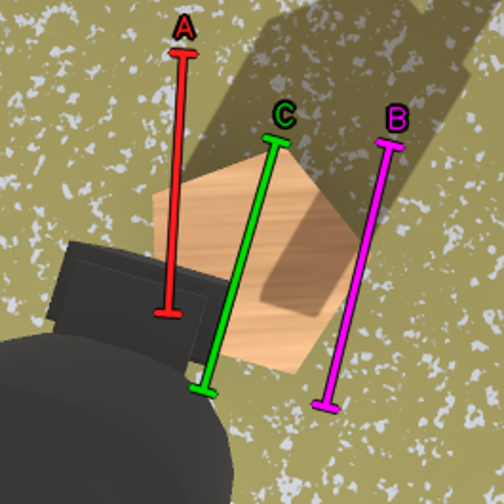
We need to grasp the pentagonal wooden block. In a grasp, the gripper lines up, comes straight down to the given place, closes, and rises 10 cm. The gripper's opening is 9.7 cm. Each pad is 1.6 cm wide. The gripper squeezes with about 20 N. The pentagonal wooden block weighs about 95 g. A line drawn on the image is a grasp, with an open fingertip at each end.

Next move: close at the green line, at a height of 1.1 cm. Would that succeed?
Yes
